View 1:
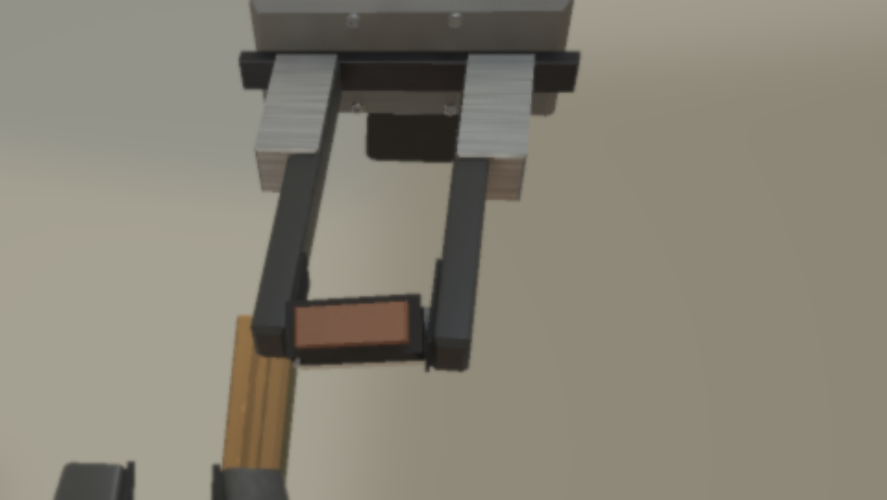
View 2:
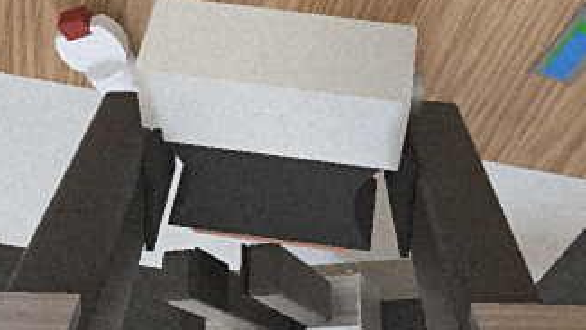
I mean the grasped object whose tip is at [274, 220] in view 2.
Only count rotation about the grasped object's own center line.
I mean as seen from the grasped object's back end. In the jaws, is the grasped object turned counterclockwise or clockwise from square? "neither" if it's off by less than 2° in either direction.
Clockwise
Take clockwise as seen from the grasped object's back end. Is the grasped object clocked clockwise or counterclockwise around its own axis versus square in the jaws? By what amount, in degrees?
Clockwise, 6.9°
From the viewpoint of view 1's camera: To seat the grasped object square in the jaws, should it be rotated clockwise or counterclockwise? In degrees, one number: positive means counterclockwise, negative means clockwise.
-6.9
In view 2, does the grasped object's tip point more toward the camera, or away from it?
Away
